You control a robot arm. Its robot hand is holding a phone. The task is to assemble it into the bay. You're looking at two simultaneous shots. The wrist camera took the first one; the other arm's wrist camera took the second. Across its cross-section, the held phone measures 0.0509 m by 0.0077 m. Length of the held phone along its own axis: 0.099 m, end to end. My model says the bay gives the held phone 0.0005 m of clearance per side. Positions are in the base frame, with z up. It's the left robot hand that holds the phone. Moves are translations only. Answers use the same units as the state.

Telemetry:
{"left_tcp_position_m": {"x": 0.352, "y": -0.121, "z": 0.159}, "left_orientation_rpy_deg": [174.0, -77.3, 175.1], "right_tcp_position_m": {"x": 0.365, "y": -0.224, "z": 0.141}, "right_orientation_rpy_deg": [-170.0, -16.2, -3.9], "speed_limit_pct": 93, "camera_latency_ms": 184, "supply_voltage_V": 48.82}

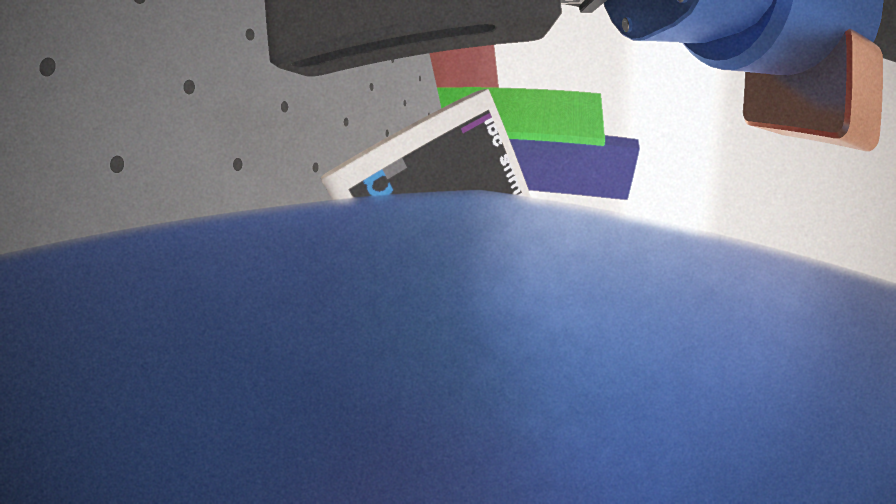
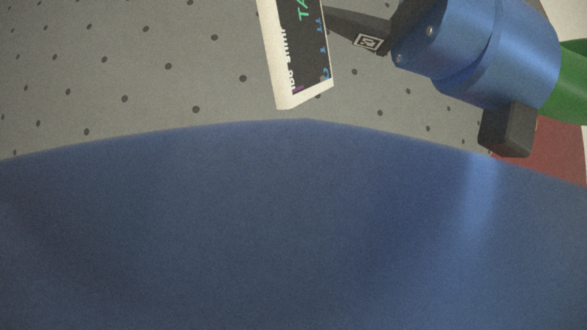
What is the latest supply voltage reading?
48.82 V
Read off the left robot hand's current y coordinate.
-0.121
